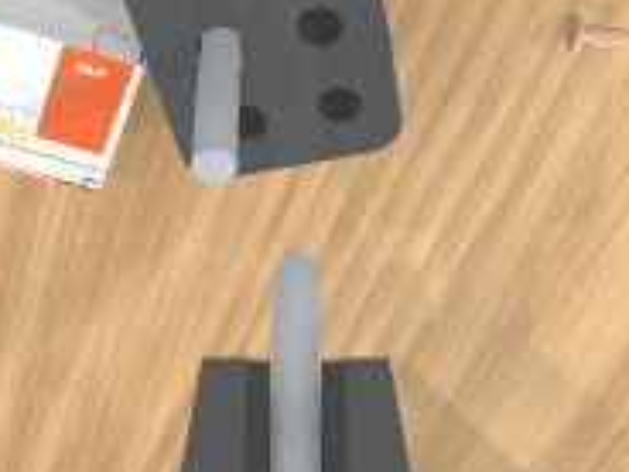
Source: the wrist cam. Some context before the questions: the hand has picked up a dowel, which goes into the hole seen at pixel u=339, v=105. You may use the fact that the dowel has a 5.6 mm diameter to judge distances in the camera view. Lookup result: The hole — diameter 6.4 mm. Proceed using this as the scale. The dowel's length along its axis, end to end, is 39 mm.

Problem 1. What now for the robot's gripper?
Move the dowel 0.0069 m to the right. Then push it straight in.
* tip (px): (295, 258)
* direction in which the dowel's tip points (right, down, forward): [0.00, -0.58, 0.82]
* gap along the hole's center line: 0.0309 m
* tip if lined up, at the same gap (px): (350, 257)
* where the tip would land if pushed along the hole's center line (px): (292, 106)
